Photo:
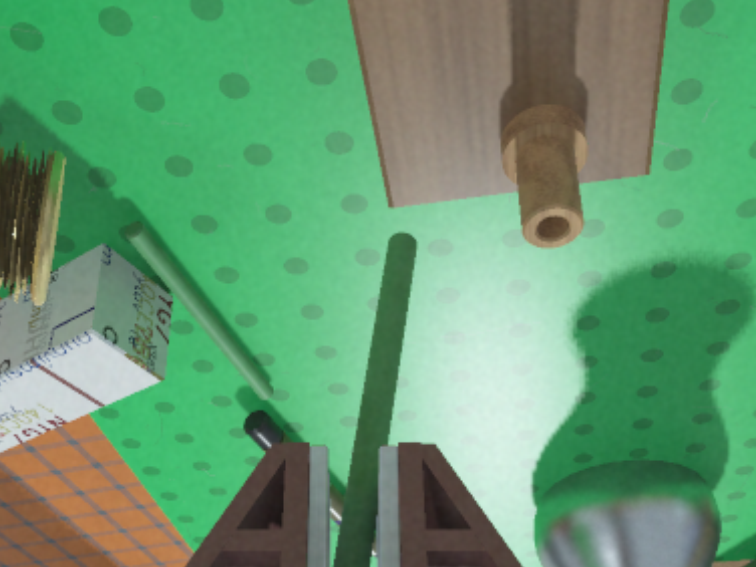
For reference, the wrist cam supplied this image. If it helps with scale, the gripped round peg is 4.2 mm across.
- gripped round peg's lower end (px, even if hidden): (403, 242)
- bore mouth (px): (553, 229)
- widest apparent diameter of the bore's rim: 33 px
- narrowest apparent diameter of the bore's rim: 22 px
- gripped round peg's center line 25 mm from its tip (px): (382, 371)
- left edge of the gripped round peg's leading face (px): (391, 242)
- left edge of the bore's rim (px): (536, 230)
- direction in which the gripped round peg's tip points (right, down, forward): [0.13, -0.84, 0.53]
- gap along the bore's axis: 0.36 cm
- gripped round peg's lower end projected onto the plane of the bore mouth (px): (402, 223)
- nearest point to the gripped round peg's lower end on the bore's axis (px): (555, 247)

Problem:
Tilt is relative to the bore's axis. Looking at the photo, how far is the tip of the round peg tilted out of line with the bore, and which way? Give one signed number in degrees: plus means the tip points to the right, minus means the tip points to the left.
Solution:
7°

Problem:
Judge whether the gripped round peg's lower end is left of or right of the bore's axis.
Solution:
left

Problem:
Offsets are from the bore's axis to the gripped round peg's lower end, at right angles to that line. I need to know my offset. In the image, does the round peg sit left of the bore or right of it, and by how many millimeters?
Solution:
Left of it, 21.7 mm

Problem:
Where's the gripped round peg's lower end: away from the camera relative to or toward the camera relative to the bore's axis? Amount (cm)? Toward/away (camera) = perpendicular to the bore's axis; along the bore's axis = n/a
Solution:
0.47 cm toward

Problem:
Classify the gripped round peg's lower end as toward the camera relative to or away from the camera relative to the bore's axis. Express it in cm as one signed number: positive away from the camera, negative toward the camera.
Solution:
-0.47

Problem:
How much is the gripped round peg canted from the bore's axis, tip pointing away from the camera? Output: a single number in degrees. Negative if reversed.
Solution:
7

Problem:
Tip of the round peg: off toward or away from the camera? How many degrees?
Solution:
Away, 7°
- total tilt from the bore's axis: 10 deg
